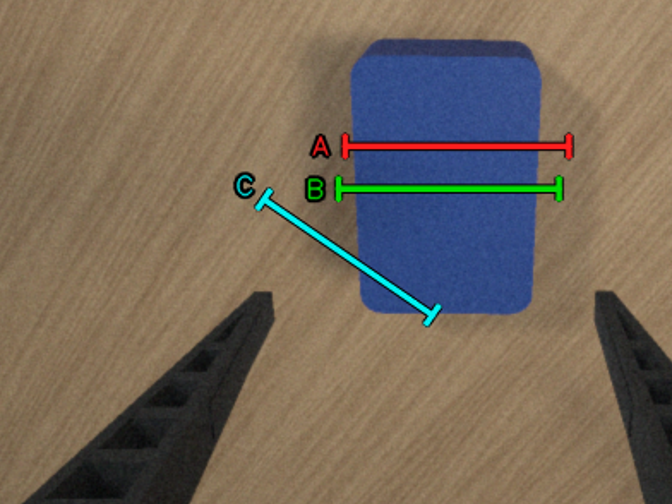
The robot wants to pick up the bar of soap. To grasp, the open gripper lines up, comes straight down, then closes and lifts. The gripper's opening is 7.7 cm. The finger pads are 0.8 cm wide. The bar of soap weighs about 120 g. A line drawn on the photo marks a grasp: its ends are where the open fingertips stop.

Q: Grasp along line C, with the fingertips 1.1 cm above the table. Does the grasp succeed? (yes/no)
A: no
